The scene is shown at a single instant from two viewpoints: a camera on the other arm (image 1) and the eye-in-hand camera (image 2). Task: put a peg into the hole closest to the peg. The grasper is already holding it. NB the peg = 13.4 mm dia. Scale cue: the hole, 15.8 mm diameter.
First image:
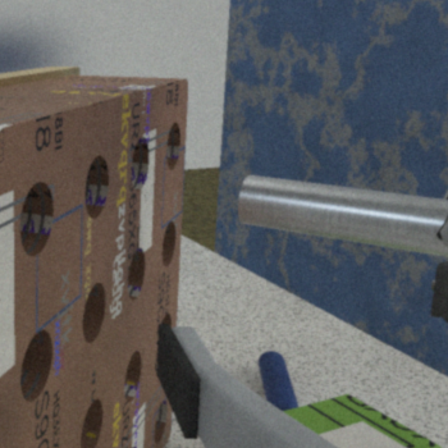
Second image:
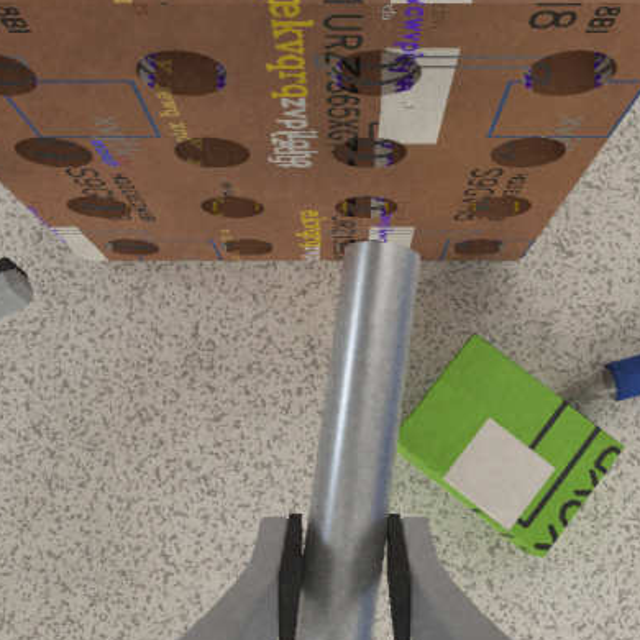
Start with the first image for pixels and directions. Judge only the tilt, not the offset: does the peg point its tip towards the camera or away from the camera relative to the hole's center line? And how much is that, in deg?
7° away

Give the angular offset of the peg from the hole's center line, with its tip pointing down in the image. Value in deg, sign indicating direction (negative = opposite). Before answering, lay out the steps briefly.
Tip at (246, 199)
30 mm back along its center line: (365, 216)
If it were straight, that would be at (367, 212)
The difference has a component of 4.3 px down in the image
At about 3.96 px/mm, that's 4.3 / 3.96 = 1.1 mm
Its rear end leans asin(1.1 / 30) = 2° that way, so its tip points up in the image
=> -2

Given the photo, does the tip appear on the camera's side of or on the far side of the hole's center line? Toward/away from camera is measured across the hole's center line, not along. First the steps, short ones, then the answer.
The first image: tip at (246, 199), hole at (140, 164)
The second image: tip at (382, 253), hole at (375, 74)
Let g be the gap along the axis, d the offset away from the first image's camera, and s the offset downward in the first image
s ≈ 7.0 mm
In the first image it looks 29.4 mm out along the axis: 0.95 g + 0.31 d - 0.01 s = 29.4
In the second image it looks 1.0 mm across the axis (right is positive): 0.97 d - 0.26 s = 1.0
Solving: g = 30.1 mm, d = 2.9 mm
=> far side
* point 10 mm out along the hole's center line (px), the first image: (174, 167)
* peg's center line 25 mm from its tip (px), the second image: (364, 393)
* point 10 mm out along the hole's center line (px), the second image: (376, 128)
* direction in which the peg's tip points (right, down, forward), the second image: [0.13, -0.98, 0.16]
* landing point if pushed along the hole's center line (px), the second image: (381, 94)
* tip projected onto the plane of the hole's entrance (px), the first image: (141, 188)

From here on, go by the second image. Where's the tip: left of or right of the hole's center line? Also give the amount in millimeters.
1.0 mm right

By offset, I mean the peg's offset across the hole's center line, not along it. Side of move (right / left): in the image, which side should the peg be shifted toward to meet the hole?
Left
